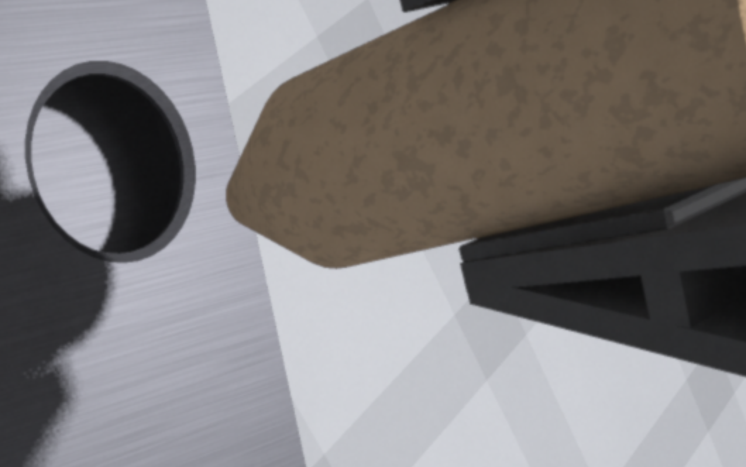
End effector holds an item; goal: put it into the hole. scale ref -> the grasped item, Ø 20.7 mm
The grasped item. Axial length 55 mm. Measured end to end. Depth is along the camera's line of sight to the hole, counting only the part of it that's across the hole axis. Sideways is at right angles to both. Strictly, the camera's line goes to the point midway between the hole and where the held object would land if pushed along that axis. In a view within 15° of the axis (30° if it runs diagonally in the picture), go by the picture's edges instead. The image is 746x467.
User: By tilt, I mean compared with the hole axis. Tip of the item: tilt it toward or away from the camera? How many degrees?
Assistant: Away, 3.6°
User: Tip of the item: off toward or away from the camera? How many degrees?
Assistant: Toward, 3.6°
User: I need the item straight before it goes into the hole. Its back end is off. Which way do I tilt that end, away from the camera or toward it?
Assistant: Toward the camera.
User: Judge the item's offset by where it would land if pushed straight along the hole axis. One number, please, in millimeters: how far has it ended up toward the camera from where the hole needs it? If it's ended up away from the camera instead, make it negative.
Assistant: -1.9 mm
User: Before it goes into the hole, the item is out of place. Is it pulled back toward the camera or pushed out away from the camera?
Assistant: Pushed out
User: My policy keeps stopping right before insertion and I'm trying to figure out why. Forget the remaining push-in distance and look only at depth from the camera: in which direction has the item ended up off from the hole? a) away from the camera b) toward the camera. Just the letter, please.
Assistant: a
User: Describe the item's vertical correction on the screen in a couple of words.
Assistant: Move it up
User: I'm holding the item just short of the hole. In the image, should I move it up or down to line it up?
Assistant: up
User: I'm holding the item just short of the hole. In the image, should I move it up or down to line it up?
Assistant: up
